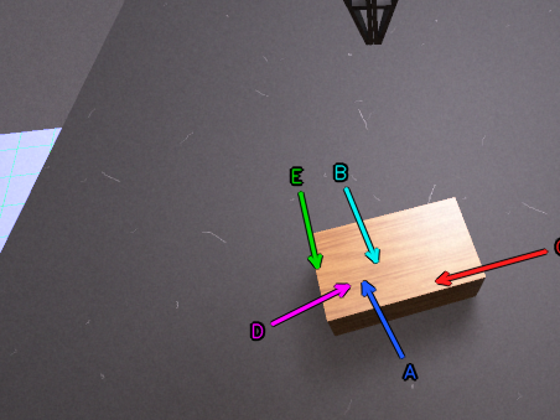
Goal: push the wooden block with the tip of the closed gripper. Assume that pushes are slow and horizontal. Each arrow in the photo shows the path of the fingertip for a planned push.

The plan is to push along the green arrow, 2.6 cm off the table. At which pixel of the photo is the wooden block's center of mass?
(395, 266)

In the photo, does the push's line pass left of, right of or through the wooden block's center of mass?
Left of it

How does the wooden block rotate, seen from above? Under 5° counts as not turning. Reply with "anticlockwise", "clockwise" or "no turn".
anticlockwise
